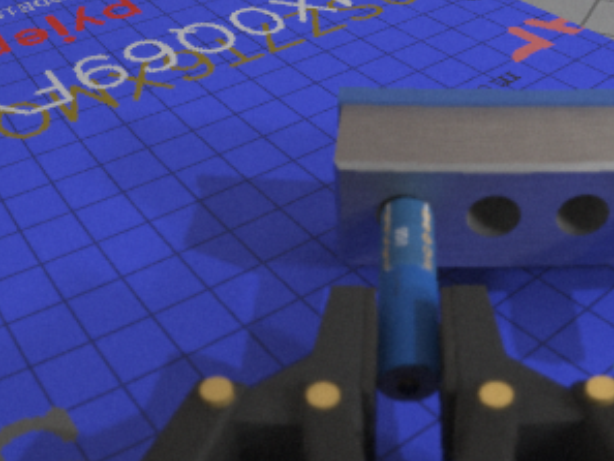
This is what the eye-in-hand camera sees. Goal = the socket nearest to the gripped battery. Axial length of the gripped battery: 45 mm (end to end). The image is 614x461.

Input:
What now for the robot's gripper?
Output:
Move the gripped battery 0.8 mm to the left. Then push it straight in.
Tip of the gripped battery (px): [407, 216]
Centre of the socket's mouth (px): [403, 215]
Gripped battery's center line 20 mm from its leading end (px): [407, 284]
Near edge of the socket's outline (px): [403, 194]
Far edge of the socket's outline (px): [402, 236]
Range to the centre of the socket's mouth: 17.4 cm
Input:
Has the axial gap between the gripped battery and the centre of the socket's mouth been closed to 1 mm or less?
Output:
Yes
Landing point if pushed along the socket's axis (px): [407, 216]
